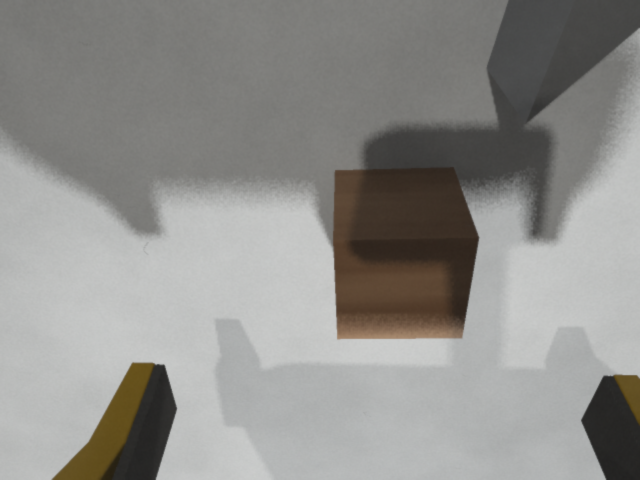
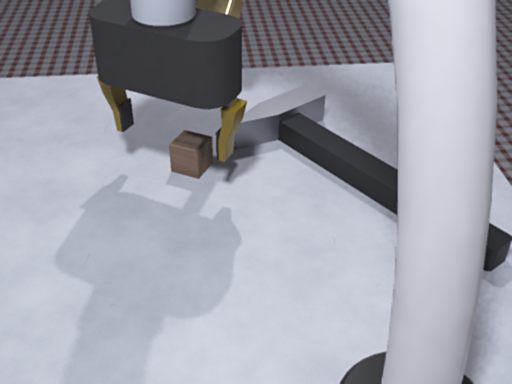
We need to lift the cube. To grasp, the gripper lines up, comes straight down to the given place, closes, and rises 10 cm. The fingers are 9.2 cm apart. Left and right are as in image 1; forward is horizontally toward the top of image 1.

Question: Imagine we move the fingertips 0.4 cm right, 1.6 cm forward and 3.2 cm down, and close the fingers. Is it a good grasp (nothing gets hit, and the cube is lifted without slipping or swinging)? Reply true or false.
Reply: true
